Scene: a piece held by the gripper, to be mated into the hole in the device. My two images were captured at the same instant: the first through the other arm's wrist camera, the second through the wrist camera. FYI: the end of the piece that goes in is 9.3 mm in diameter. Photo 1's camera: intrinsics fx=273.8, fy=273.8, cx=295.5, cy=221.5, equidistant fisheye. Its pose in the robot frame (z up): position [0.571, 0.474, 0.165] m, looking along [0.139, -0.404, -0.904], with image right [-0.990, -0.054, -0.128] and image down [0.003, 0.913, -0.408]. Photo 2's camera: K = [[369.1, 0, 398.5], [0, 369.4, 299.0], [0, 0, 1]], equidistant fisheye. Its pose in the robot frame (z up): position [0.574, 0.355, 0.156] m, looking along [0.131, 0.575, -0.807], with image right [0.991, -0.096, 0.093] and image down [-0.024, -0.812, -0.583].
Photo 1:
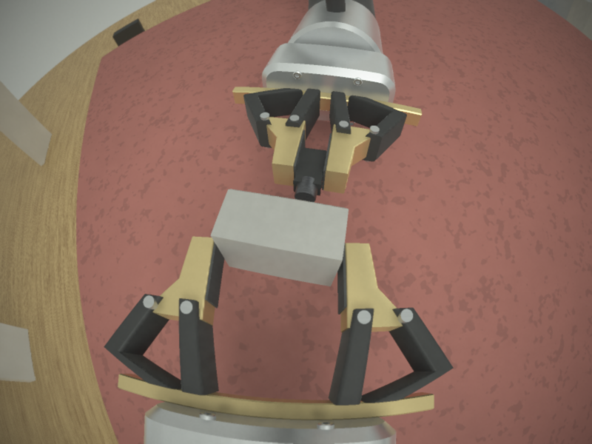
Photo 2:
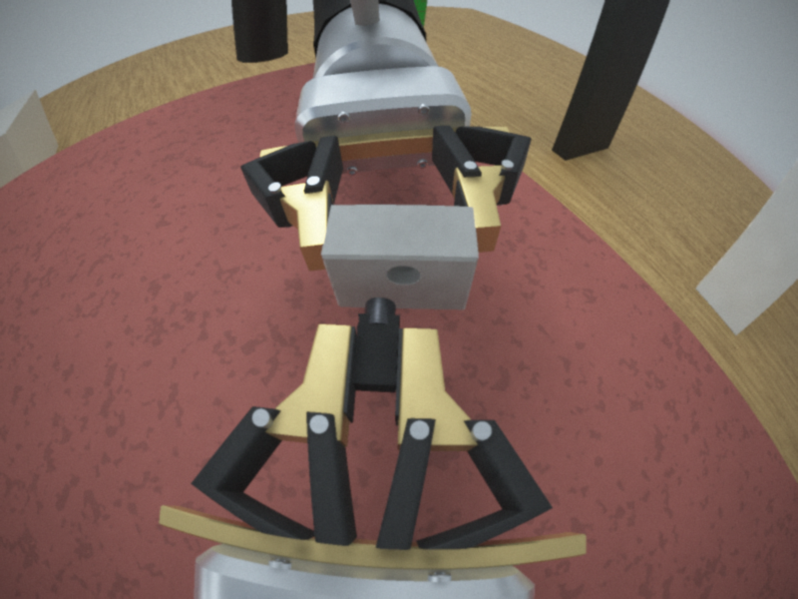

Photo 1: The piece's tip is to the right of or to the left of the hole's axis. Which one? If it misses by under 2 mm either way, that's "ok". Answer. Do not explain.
right
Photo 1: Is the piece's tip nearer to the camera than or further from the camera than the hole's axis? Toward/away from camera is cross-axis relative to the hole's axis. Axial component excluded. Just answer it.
further
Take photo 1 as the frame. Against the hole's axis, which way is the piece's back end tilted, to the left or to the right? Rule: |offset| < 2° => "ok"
ok
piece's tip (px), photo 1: (304, 198)
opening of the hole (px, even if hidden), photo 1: (284, 209)
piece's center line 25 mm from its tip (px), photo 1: (314, 155)
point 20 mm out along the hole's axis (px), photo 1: (294, 171)
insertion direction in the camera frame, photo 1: [-0.19, 0.86, -0.48]
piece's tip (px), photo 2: (380, 304)
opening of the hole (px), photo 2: (403, 275)
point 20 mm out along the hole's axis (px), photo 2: (401, 335)
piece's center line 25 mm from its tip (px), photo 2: (374, 384)
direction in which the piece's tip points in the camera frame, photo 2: [0.04, -0.87, 0.49]
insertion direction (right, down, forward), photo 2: [0.04, -0.87, 0.49]
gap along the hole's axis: 9 mm
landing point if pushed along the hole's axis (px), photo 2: (382, 280)
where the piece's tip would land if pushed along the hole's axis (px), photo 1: (301, 215)
